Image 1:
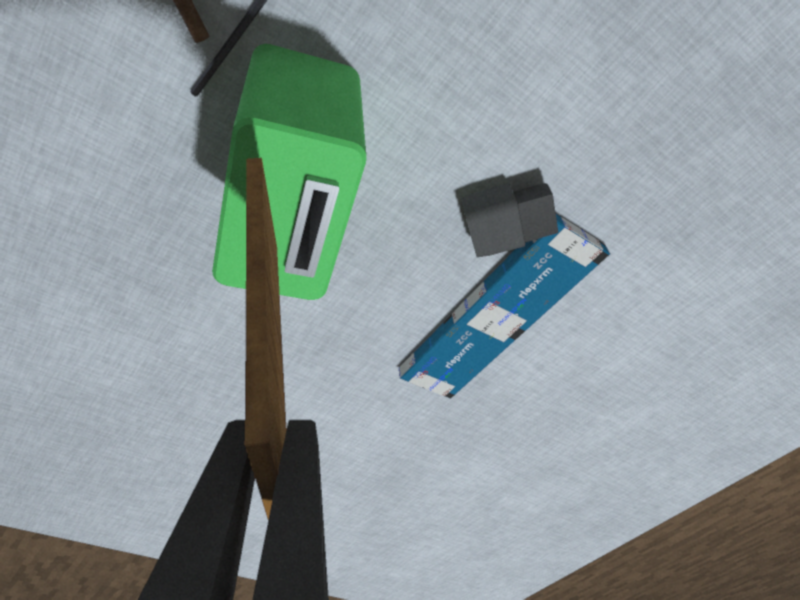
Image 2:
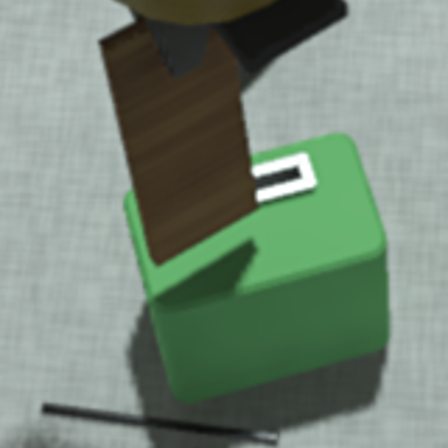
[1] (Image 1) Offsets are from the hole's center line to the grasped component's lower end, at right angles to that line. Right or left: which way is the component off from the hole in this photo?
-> It's off to the left.

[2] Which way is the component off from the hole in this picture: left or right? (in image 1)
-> left

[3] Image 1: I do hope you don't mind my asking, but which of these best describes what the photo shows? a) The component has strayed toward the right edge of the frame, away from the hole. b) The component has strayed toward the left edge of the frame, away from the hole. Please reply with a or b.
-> b

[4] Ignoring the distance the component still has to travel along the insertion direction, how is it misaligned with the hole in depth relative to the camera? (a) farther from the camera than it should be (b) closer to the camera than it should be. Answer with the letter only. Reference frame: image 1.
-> b

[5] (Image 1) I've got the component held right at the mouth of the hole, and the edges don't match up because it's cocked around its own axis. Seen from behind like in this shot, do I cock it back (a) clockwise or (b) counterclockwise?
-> a

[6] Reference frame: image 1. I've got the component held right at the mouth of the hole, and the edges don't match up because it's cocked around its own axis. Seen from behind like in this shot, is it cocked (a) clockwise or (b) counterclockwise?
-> b

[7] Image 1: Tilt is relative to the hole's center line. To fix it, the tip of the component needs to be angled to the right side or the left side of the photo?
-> It needs to be angled to the right side.

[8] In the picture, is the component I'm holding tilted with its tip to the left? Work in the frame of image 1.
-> Yes
